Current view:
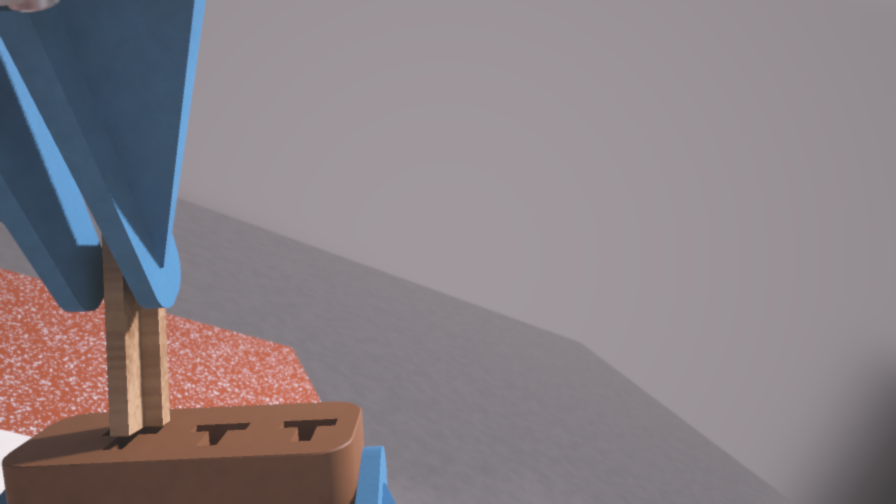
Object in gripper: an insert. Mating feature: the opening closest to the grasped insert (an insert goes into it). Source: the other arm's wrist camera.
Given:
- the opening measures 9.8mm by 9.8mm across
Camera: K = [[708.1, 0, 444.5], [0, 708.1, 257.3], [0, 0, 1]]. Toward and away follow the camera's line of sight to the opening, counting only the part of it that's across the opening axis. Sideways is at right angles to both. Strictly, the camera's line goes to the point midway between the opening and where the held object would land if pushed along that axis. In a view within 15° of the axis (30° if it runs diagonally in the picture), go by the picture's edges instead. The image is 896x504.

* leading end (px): x=132, y=429
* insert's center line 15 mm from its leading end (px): x=128, y=344
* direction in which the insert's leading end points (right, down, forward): [0.04, 1.00, 0.01]
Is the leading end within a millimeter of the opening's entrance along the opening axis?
yes
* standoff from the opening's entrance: 0.8 mm
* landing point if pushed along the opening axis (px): x=132, y=433
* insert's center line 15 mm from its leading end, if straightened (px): x=122, y=346
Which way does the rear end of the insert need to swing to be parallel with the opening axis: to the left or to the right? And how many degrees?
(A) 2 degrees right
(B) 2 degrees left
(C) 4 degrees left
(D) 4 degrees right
C
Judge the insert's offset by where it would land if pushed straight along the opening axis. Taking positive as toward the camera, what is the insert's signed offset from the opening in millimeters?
-1.6 mm
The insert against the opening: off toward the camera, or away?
away
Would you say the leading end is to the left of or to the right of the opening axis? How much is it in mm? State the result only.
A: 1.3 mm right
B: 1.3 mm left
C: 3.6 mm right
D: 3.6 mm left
A
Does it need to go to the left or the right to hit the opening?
left
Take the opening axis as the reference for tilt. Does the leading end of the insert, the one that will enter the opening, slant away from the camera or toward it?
toward
